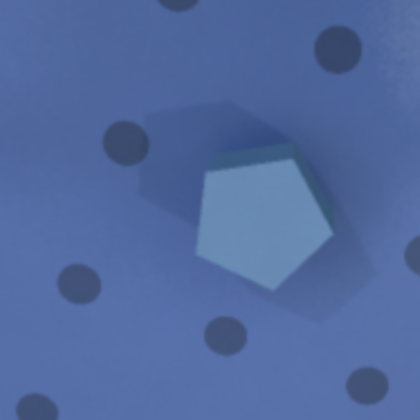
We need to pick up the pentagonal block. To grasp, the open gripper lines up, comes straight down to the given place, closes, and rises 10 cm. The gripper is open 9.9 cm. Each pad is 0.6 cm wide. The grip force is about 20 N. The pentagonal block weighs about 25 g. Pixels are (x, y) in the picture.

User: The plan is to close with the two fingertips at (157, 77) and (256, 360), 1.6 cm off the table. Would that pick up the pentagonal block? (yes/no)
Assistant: no
